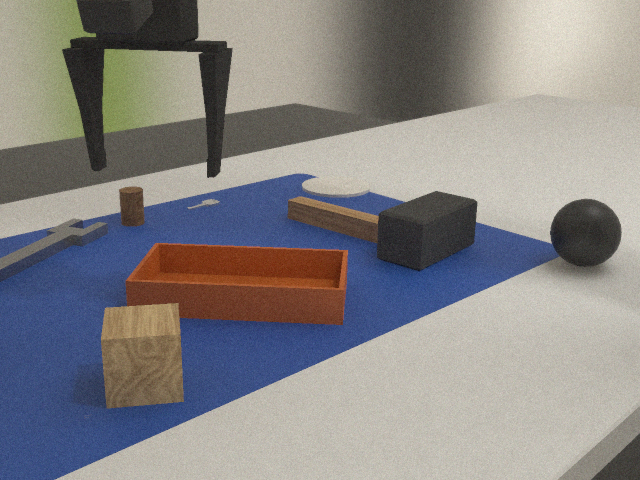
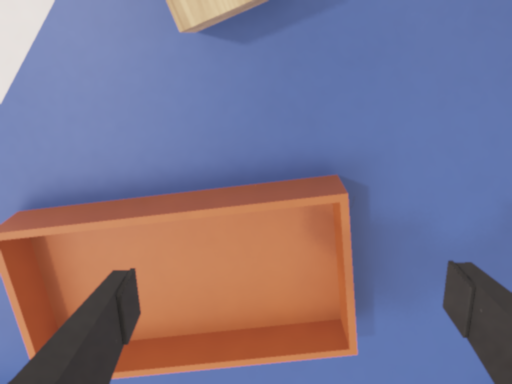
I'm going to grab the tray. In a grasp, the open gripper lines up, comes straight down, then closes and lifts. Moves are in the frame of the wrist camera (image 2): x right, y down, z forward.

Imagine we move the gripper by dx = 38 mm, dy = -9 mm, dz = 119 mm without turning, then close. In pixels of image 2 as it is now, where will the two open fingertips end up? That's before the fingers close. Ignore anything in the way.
[264, 227] and [424, 223]

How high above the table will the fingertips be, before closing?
11 mm

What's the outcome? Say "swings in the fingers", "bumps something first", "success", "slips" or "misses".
success

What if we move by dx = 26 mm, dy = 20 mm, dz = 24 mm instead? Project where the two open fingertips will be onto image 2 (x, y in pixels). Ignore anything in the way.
[234, 334] and [492, 329]

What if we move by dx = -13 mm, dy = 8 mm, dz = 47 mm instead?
[134, 285] and [359, 280]
